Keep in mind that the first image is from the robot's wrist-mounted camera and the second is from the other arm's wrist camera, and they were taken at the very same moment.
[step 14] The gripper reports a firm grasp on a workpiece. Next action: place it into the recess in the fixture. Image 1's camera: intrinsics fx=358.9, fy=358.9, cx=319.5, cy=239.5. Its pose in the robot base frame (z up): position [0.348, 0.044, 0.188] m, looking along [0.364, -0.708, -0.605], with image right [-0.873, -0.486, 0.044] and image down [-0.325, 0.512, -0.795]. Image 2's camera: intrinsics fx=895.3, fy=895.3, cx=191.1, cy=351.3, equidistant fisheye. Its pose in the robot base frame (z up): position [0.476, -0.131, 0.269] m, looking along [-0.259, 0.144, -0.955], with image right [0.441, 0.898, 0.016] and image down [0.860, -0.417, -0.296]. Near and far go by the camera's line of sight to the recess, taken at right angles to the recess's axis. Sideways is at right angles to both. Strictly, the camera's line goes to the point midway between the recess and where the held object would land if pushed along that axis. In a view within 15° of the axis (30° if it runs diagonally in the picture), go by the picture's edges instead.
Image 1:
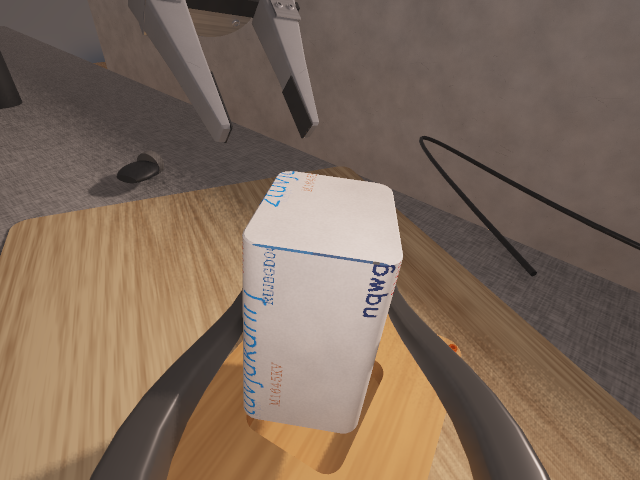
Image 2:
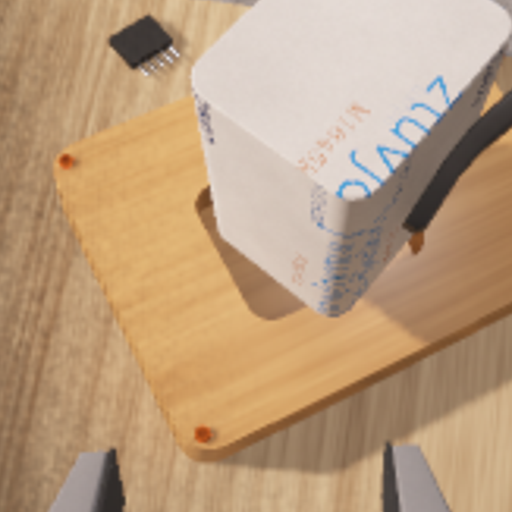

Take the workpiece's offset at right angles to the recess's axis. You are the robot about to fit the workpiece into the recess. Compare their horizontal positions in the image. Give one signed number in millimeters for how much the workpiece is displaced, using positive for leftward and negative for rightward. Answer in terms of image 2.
-5 mm
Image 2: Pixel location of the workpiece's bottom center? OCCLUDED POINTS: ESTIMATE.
x=337, y=200
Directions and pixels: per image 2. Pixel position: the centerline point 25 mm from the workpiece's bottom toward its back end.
x=342, y=161
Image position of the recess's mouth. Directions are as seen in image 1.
x=319, y=391
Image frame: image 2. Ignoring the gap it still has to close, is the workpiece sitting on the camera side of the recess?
Yes
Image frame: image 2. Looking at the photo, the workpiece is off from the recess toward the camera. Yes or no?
Yes
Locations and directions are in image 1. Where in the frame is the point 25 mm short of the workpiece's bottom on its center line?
x=313, y=324
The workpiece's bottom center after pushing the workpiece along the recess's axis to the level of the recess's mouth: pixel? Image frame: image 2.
x=325, y=231
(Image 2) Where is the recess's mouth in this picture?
x=311, y=220
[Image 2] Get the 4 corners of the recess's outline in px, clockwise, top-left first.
x=186, y=194, x=356, y=124, x=433, y=247, x=259, y=329
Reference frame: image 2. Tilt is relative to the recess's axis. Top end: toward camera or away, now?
toward
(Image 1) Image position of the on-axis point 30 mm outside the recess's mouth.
x=322, y=354
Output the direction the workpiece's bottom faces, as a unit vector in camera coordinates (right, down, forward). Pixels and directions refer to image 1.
[-0.11, 0.85, 0.51]
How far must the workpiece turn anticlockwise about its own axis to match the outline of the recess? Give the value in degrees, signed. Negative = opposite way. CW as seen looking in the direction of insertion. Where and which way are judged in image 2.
-22.3
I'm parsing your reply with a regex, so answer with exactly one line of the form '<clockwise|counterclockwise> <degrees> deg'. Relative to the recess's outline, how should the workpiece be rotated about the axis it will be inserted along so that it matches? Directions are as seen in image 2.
clockwise 22.3 deg
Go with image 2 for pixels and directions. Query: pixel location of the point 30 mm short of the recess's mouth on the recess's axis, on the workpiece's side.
x=326, y=173
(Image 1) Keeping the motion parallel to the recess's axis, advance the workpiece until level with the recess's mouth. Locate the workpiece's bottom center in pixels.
x=307, y=390
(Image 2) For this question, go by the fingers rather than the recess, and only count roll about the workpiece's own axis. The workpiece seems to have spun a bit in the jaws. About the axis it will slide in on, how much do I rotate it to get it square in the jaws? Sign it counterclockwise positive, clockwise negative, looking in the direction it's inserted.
6.4°
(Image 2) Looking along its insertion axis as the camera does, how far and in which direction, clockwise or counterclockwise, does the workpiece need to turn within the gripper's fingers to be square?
It needs to turn 6.4° counterclockwise in the fingers.
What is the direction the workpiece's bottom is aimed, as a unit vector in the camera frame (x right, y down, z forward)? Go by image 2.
[0.10, 0.24, 0.96]
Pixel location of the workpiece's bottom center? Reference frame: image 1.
x=308, y=364
